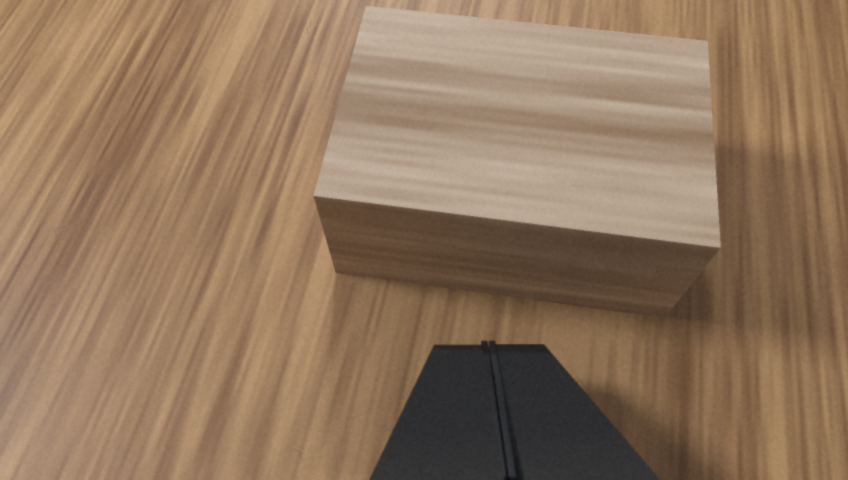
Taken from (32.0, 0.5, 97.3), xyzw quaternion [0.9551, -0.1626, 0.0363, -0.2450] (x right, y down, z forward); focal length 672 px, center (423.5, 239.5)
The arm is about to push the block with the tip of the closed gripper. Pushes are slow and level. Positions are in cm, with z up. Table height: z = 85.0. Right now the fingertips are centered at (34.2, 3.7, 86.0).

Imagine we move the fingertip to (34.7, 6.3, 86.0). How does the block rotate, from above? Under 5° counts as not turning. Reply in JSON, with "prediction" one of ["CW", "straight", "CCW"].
{"prediction": "CW"}

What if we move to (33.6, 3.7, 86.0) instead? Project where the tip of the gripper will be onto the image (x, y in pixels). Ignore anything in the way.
(455, 373)

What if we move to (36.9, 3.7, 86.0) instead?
(626, 314)

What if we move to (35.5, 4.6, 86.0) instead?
(531, 296)
